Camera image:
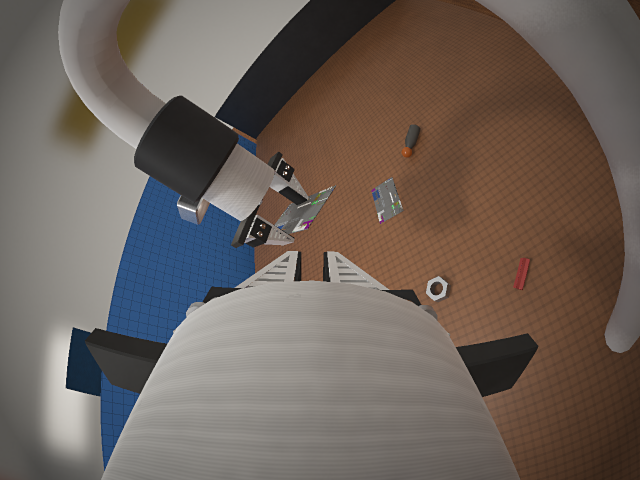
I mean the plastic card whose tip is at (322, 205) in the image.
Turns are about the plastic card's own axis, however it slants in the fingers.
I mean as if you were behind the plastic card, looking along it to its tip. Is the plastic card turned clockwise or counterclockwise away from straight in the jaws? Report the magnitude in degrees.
Counterclockwise, 12.5 deg
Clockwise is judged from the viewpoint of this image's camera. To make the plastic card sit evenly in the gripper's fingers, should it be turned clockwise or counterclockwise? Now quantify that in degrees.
Counterclockwise, 12.5 deg
